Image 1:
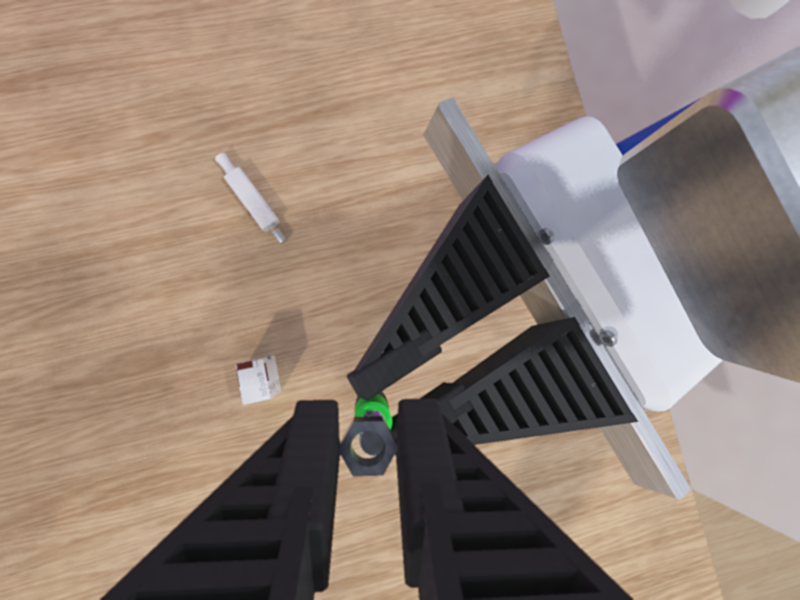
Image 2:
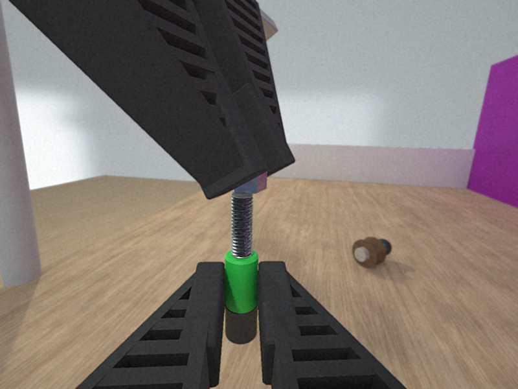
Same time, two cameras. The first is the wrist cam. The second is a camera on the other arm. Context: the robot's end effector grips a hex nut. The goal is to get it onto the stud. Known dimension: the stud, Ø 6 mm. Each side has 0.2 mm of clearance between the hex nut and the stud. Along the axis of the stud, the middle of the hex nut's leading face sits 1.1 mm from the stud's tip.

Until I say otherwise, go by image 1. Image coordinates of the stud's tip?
(374, 441)
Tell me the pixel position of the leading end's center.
(368, 441)
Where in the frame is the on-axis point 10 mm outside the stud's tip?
(375, 457)
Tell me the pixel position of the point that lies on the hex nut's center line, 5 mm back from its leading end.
(368, 448)
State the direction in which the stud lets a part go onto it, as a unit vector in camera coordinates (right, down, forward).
[-0.08, 0.09, 0.99]
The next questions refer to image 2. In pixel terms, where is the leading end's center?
(245, 189)
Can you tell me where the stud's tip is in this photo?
(242, 193)
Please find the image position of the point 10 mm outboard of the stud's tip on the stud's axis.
(242, 155)
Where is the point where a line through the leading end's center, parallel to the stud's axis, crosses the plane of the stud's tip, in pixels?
(245, 193)
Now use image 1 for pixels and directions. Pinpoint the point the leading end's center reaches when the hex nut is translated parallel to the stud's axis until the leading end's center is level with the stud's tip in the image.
(368, 439)
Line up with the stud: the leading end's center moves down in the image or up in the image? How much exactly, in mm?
0 mm
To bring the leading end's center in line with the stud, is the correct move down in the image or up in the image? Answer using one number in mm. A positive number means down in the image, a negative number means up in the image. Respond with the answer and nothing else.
0
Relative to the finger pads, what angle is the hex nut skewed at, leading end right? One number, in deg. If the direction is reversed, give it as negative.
0
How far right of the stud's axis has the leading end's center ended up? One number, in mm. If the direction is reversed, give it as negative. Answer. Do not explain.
-1
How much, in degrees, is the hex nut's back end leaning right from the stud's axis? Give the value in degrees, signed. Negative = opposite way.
0
